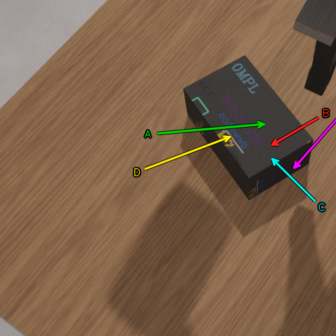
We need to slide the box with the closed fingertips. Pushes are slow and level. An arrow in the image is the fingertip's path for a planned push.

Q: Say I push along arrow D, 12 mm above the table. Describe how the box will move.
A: It slides along with almost no turn.
